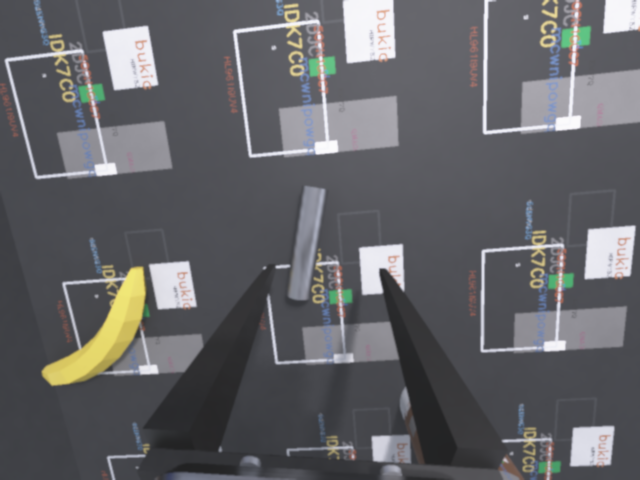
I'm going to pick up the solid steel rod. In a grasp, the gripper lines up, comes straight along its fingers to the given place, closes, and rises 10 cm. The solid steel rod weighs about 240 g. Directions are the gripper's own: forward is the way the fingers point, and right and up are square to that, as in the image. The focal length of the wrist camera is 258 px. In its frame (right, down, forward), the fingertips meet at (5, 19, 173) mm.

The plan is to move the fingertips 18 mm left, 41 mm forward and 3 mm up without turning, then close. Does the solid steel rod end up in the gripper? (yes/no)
yes

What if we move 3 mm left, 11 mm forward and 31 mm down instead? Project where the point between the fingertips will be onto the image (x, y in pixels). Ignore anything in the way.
(321, 296)

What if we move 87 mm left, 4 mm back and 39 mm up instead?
(185, 210)

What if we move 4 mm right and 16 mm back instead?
(332, 282)

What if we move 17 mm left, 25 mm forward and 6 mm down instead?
(304, 257)
